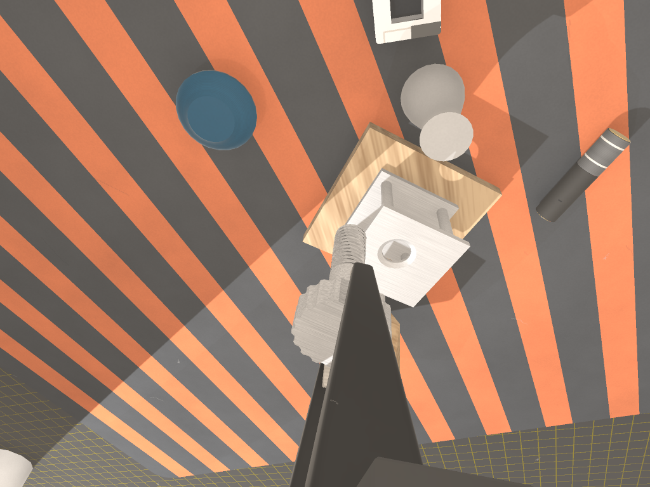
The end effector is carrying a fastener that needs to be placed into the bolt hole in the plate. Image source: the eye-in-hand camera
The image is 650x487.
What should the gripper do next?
Shift the fastener 18 mm right and 19 mm to the far side. Then push it straight in.
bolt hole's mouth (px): (396, 254)
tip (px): (350, 236)
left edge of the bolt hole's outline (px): (382, 254)
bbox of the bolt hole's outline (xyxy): [382, 242, 411, 264]
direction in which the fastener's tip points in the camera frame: [0.10, -0.60, 0.79]
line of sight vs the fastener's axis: 35.9°
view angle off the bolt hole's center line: 39.9°
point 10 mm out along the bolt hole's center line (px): (398, 269)
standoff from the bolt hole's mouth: 12 mm
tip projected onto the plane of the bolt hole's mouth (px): (351, 217)
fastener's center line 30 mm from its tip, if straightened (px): (347, 292)
